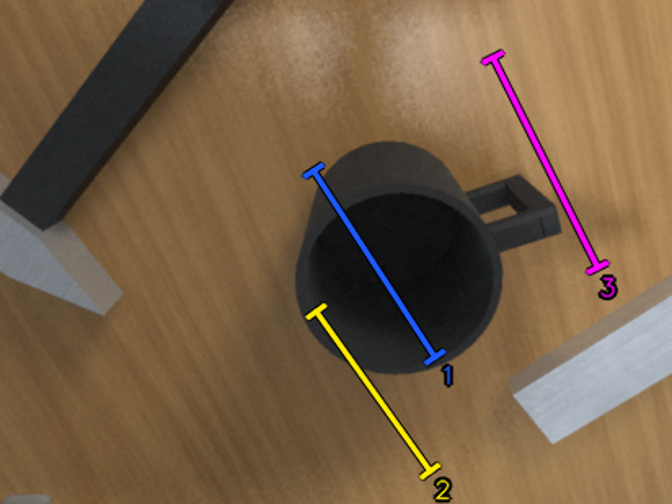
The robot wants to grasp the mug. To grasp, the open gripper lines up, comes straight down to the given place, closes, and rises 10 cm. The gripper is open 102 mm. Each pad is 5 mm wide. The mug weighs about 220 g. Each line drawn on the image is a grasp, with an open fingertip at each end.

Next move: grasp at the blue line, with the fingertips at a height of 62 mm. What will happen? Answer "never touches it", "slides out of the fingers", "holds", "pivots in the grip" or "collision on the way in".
holds
